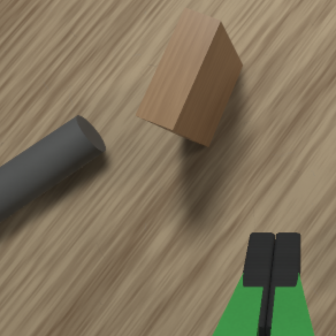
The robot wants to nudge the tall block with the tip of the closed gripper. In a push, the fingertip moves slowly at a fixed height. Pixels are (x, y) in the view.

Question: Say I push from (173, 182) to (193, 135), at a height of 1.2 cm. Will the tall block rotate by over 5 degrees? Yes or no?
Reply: No
